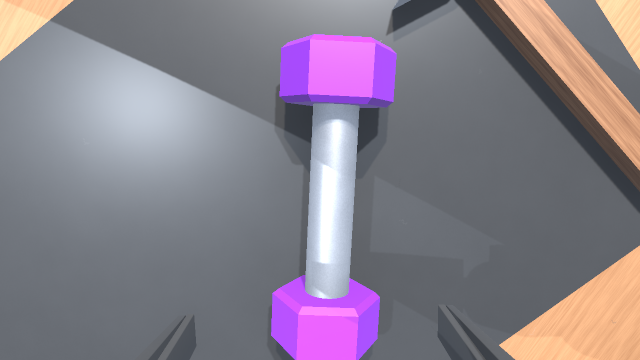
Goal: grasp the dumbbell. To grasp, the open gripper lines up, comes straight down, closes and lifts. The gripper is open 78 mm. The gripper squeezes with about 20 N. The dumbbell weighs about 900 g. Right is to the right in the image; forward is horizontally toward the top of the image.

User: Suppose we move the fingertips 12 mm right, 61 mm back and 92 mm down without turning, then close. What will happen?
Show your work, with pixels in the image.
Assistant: Open fingertips: (266, 354) and (406, 349)
Their height above the table: 27 mm
Way in: clear.
The fingers overlap it by 22 mm from their tips.
They only catch its edge, so the first finger pushes it aside.
Answer: A finger catches its edge, and pushes it aside.
